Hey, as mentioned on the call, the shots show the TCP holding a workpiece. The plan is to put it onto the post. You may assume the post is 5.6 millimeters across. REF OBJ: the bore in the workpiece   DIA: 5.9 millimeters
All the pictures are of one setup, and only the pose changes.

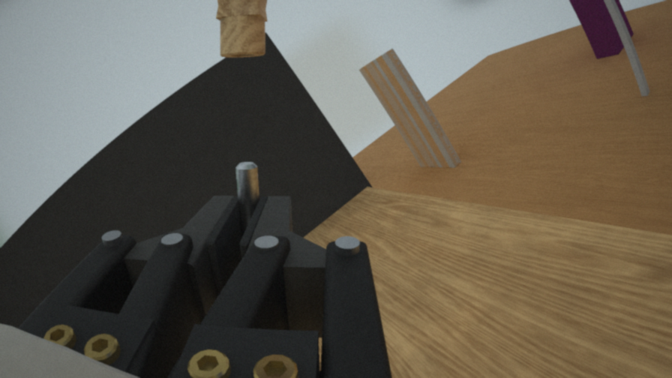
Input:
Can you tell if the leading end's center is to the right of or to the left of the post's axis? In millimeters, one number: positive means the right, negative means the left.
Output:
0.0
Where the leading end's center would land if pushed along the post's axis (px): x=246, y=163

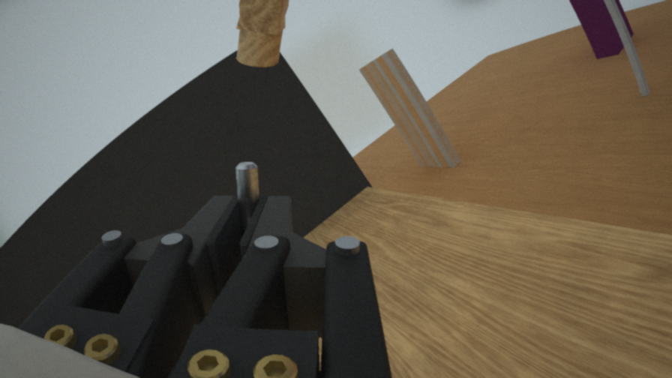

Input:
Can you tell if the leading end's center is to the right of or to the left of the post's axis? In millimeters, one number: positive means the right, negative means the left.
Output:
3.7
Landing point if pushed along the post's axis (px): x=260, y=157

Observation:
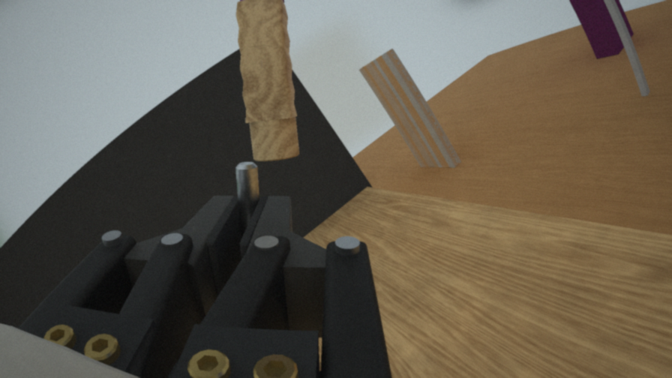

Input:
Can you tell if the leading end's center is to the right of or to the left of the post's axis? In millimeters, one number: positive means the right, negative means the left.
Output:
7.5
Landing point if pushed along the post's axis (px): x=276, y=166

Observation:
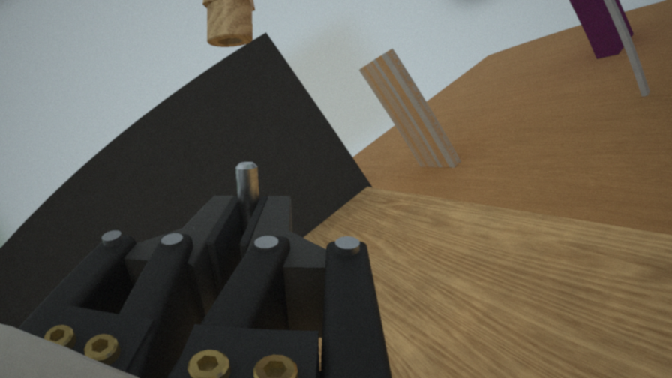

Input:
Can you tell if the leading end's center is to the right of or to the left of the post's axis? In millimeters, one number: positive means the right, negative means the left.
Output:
-3.0
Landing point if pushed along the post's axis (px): x=234, y=165

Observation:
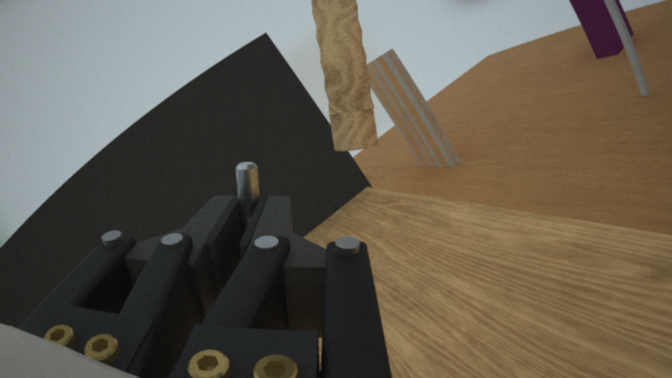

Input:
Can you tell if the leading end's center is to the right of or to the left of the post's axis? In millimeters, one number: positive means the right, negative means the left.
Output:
27.6
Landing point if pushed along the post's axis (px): x=356, y=162

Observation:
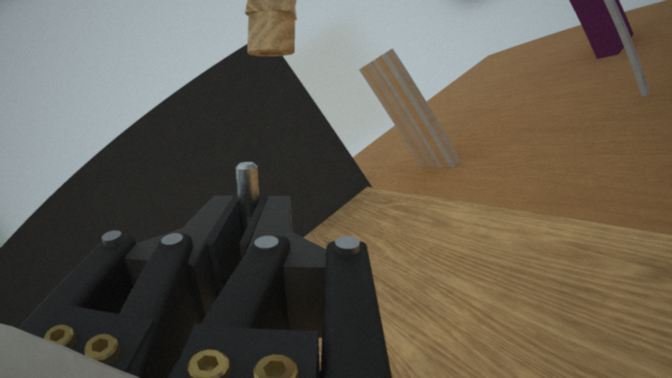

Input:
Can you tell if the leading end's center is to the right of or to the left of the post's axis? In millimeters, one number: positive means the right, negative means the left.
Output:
6.8
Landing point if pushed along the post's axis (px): x=273, y=166

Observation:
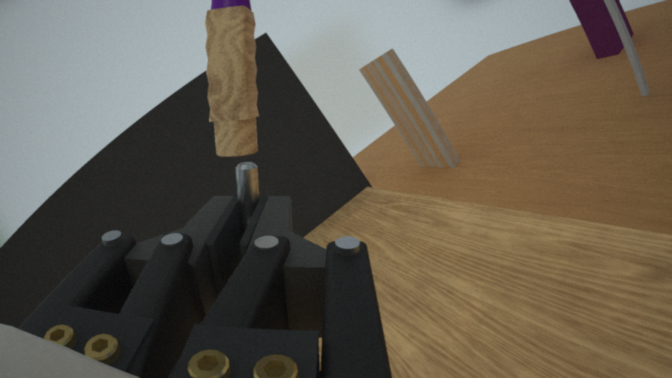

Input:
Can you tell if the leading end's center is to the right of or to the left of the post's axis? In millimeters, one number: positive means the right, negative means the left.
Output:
-2.2
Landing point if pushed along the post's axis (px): x=237, y=160

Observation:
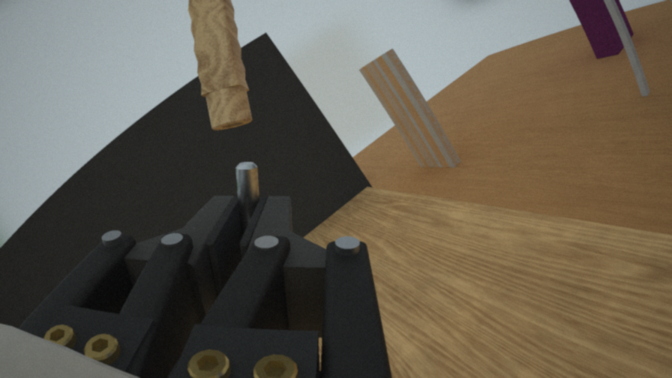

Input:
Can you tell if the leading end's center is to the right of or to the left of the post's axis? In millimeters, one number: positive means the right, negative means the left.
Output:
-3.1
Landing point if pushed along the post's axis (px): x=234, y=159
